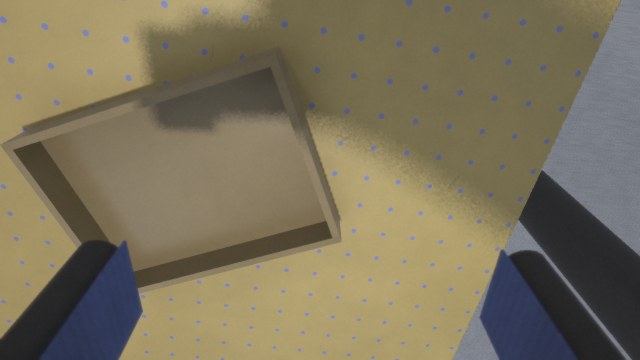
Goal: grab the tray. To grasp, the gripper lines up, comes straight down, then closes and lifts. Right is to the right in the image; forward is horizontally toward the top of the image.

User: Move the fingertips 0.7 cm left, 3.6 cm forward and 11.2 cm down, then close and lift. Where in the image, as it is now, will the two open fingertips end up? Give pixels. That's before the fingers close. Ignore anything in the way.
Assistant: (202, 44) and (395, 51)

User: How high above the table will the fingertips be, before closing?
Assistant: 1.0 cm

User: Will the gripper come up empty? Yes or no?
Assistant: Yes
